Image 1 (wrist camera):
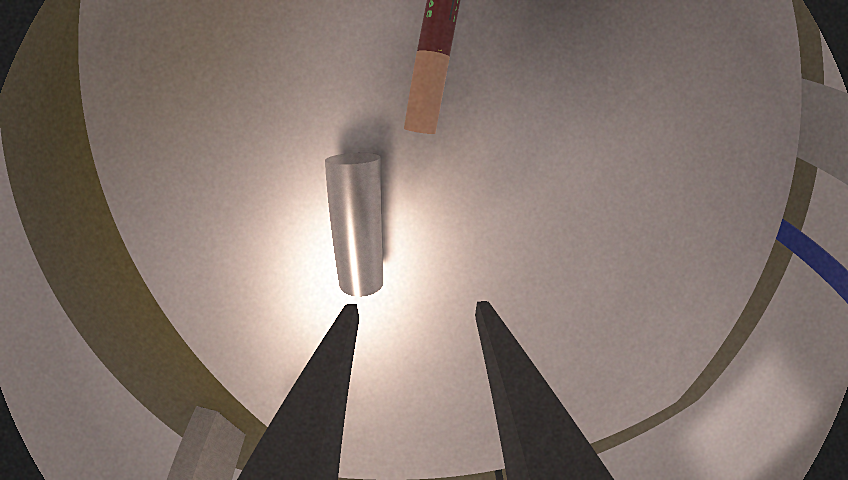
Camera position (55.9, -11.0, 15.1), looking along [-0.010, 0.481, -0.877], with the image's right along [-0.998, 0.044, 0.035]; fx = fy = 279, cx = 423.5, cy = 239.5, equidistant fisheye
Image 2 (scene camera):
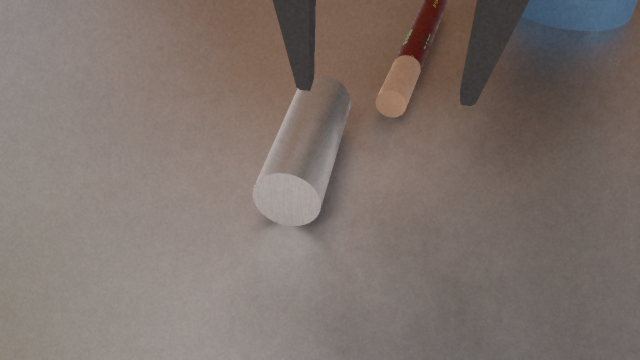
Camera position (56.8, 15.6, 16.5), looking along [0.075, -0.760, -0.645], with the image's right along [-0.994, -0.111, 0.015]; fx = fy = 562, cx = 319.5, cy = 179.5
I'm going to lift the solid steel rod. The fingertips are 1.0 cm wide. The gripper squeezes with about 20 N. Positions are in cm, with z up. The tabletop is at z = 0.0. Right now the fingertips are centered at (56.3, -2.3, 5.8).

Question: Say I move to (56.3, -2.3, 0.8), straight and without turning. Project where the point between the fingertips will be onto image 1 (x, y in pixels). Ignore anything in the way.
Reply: (415, 253)

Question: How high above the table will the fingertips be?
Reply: 0.8 cm

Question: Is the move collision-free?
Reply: No.
